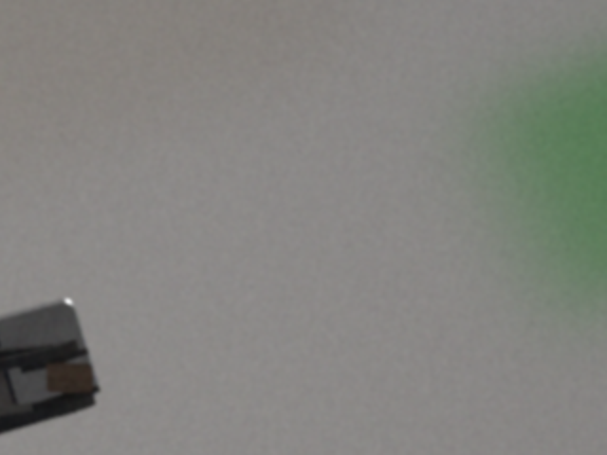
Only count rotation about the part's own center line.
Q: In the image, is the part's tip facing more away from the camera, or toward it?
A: toward

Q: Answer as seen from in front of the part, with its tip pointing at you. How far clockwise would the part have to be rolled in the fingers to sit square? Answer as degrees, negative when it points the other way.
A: -17
